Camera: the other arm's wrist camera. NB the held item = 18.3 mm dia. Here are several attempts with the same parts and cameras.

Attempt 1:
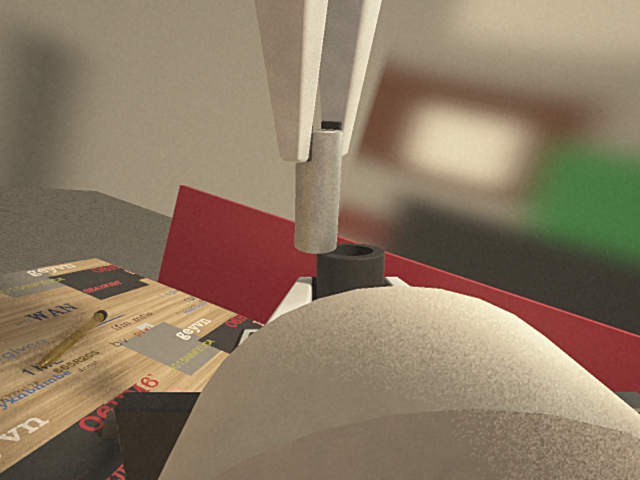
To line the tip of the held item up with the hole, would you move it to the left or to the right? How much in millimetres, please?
15.2 mm right
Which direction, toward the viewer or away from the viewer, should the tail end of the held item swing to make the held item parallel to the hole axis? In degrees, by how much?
8.3 degrees away
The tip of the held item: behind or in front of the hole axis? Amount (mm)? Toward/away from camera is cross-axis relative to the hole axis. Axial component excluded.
0.9 mm behind
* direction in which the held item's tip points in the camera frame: [-0.04, 0.94, 0.34]

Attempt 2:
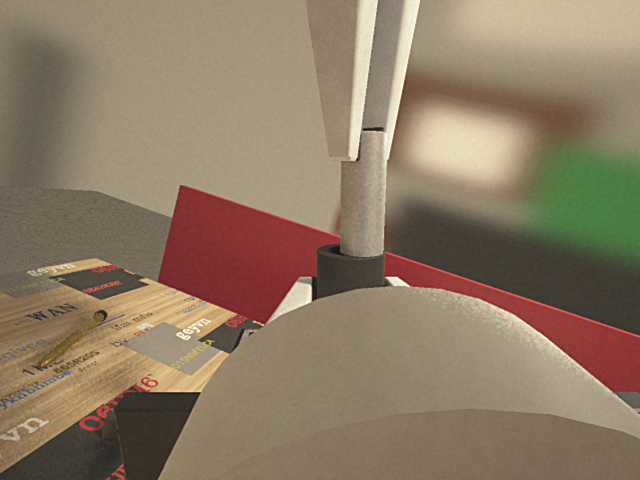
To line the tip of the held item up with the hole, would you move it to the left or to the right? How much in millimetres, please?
4.7 mm left
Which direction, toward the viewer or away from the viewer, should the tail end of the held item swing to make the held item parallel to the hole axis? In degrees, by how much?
0.0 degrees
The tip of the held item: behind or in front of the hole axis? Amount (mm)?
2.5 mm in front
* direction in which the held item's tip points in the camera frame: [0.00, 0.98, 0.20]

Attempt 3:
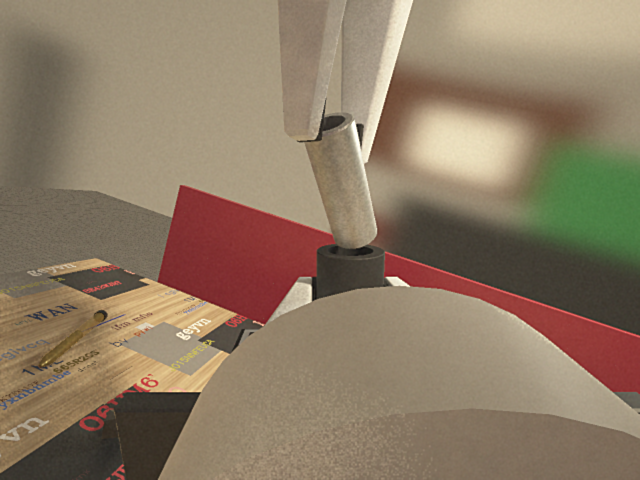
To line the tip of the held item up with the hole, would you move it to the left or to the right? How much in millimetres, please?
1.9 mm left
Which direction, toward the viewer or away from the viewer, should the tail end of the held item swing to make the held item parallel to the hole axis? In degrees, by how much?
28.3 degrees away
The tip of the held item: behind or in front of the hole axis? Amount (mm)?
3.9 mm in front
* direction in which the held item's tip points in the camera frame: [0.26, 0.75, 0.61]

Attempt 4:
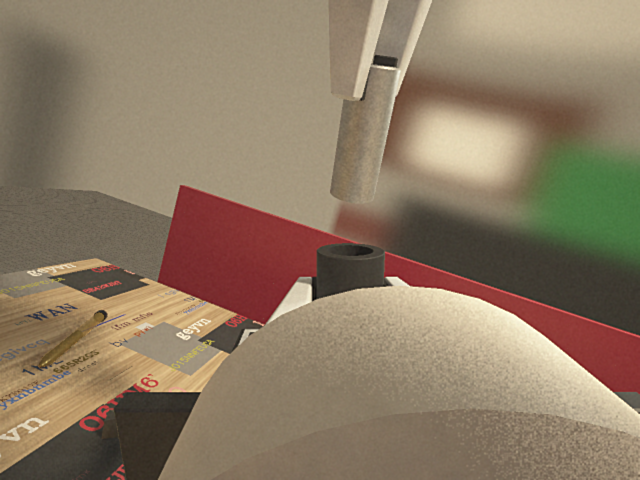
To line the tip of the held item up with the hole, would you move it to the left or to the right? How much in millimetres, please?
0.1 mm left
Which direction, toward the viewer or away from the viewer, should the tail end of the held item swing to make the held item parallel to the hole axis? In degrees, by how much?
16.3 degrees away
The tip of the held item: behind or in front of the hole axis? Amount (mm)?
1.9 mm in front
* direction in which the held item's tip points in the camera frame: [-0.12, 0.87, 0.48]
